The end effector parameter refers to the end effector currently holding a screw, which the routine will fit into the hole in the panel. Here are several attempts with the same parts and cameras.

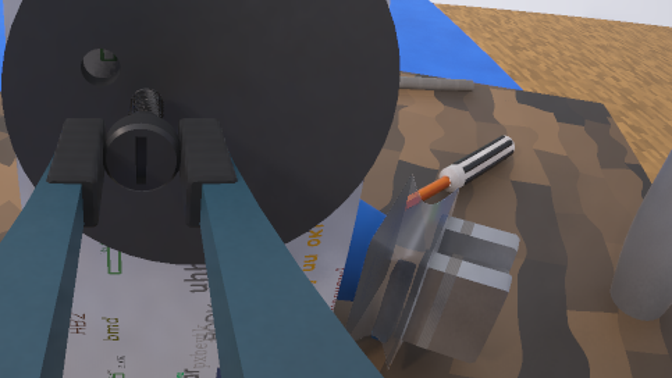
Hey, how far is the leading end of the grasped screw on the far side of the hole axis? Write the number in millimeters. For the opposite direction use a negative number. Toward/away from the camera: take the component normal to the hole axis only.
5.0

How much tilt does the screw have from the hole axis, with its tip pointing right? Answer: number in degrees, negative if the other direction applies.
3

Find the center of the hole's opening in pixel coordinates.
(100, 67)

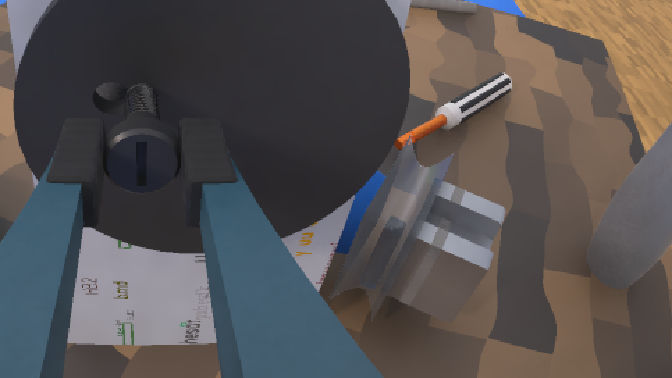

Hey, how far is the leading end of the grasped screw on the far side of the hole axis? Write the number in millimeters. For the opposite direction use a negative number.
-0.9

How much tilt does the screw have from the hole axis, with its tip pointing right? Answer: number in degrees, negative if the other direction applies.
0

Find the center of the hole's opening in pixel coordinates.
(112, 98)

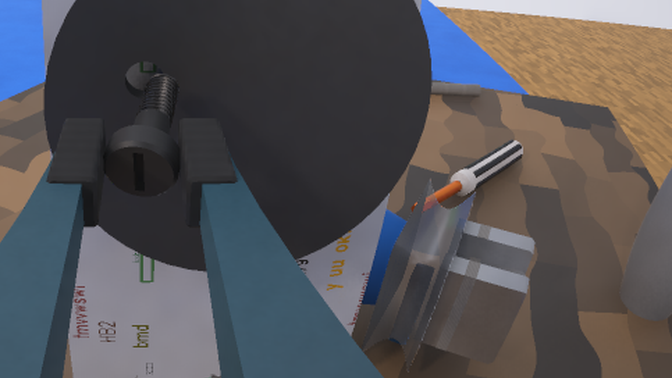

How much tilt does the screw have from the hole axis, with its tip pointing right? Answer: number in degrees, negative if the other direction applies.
12

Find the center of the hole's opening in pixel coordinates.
(144, 80)

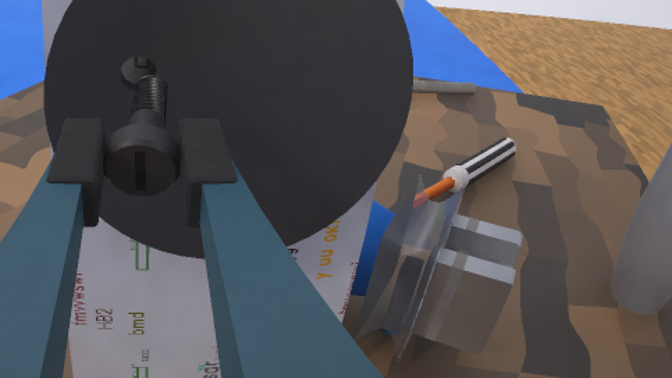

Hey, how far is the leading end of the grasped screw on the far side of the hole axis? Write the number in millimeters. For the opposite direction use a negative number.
-0.7

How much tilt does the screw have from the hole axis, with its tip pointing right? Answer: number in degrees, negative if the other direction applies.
5

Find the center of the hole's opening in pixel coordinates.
(138, 74)

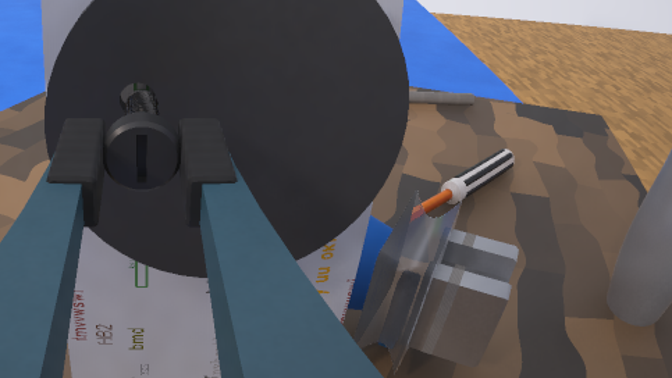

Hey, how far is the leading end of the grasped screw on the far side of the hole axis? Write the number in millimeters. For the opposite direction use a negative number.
-2.5

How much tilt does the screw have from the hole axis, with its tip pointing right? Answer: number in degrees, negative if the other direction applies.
0

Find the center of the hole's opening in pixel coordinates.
(137, 100)

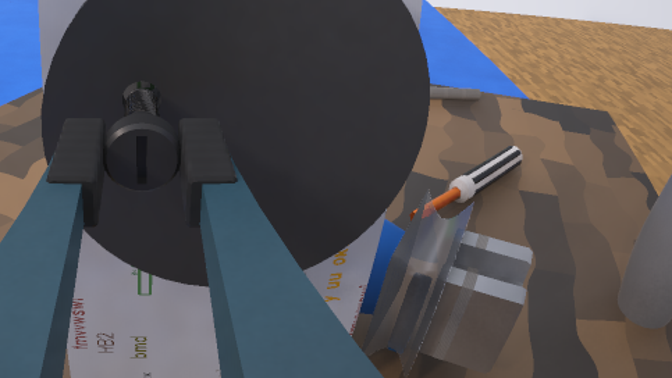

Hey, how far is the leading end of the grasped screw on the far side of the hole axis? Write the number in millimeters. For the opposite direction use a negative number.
0.0

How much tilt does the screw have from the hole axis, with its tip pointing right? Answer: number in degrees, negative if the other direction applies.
0

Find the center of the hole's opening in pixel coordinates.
(141, 99)

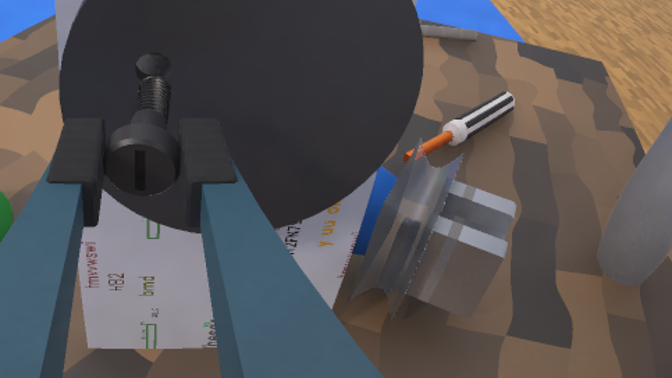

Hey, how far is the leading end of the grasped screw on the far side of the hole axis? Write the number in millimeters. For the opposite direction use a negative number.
-1.3

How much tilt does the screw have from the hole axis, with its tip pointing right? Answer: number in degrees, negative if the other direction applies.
7

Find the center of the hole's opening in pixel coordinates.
(153, 69)

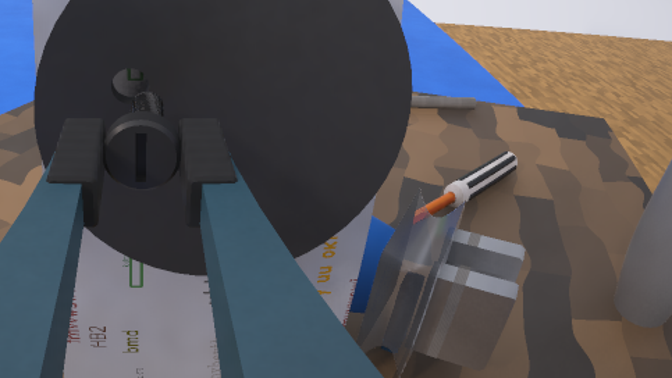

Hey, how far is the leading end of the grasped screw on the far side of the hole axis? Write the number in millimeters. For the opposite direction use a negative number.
1.7

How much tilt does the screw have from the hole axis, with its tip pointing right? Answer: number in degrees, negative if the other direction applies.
3

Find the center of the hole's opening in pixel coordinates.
(130, 86)
